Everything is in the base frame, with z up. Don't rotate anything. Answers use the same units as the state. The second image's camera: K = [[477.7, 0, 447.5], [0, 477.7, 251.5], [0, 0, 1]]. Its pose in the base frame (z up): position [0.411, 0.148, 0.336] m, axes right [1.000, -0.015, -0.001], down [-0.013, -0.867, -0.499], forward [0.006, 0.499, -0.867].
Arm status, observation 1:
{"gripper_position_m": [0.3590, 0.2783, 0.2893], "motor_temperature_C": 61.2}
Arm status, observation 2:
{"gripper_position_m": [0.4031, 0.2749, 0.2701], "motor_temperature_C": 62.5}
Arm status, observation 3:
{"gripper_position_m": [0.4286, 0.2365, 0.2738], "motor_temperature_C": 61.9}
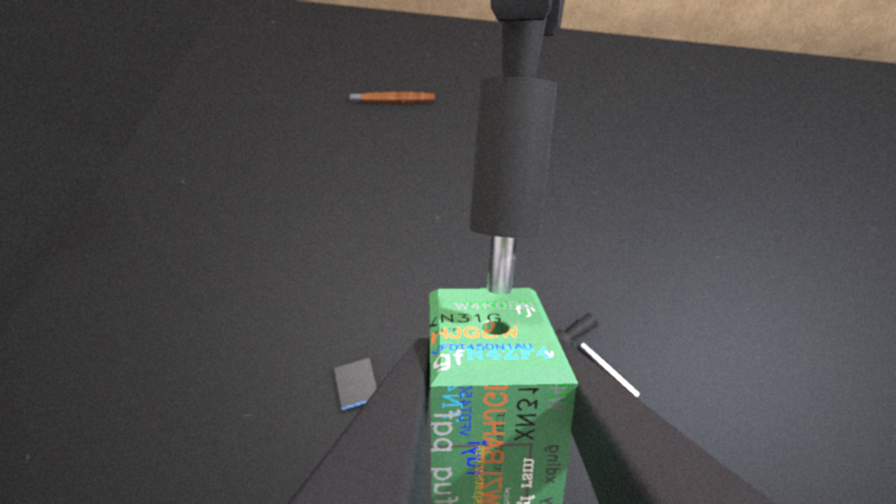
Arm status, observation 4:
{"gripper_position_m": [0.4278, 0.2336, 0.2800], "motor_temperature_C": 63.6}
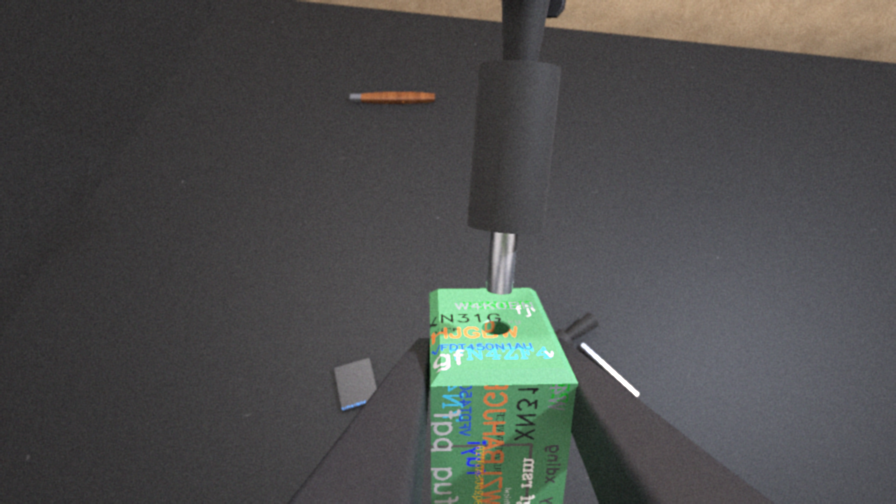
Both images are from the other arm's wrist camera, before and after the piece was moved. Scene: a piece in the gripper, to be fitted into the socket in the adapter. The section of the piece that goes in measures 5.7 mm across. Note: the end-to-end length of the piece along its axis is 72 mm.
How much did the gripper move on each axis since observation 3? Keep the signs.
[-0.0008, -0.0029, 0.0062]

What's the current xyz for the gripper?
[0.4278, 0.2336, 0.2800]
